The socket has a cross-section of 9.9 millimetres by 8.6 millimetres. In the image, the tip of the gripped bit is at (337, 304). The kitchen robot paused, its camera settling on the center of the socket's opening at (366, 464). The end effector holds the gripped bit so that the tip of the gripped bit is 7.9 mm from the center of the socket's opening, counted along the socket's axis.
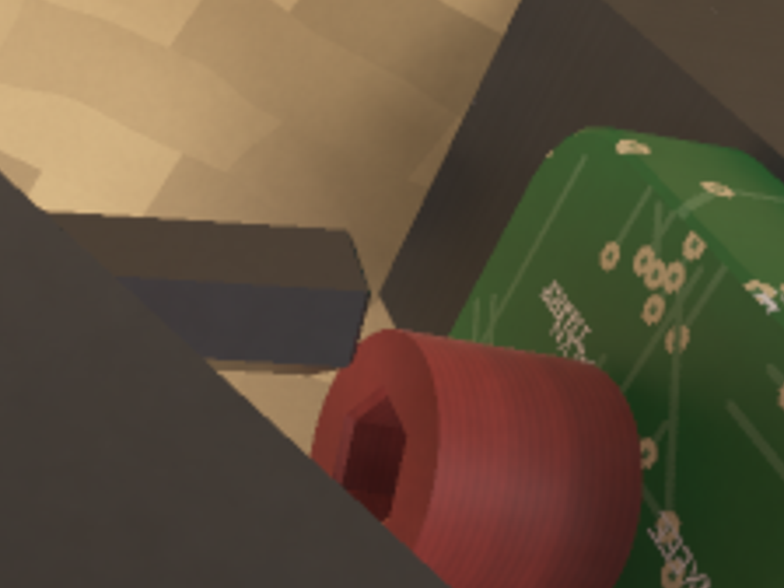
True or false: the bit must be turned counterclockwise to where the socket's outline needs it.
True
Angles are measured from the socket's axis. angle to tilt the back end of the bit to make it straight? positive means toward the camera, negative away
-3°
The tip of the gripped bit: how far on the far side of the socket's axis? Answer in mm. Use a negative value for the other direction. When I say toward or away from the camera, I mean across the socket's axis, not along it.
-10
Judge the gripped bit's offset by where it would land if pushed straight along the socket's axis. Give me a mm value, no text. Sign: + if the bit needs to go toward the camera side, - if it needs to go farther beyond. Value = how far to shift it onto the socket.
-10
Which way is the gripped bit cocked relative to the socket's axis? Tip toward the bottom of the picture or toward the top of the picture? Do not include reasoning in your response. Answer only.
up
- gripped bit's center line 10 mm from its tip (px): (176, 294)
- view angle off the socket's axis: 66°
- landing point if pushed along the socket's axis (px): (465, 326)
